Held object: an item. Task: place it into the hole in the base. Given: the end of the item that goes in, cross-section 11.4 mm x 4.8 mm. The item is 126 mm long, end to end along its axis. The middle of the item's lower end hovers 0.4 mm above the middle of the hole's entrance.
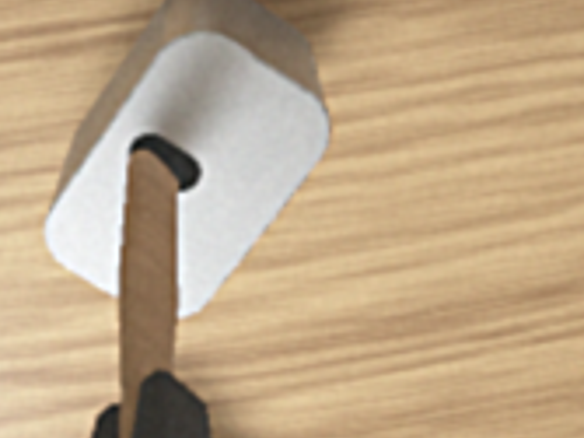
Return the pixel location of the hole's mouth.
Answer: [164, 163]
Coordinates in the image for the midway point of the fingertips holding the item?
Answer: [151, 409]
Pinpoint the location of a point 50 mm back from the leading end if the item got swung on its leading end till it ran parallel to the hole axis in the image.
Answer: [133, 303]
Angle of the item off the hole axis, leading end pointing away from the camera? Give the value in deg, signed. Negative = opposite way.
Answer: -2
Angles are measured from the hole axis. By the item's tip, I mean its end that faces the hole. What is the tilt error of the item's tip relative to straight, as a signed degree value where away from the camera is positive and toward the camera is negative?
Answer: -2°
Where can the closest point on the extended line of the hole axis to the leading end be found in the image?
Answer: [164, 164]
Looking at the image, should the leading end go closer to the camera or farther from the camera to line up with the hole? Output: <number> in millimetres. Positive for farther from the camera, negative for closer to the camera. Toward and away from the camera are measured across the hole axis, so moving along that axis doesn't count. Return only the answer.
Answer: -0.5
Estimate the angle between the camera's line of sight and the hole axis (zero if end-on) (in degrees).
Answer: 24°
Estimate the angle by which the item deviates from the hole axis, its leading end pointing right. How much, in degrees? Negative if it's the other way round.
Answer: -3
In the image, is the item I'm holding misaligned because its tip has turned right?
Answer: No
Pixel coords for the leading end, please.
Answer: [152, 164]
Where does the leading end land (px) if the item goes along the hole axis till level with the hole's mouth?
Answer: [153, 164]
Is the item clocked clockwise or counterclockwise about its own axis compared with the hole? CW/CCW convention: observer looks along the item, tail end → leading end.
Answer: clockwise
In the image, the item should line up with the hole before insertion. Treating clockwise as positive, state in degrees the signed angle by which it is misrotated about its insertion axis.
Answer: +13°
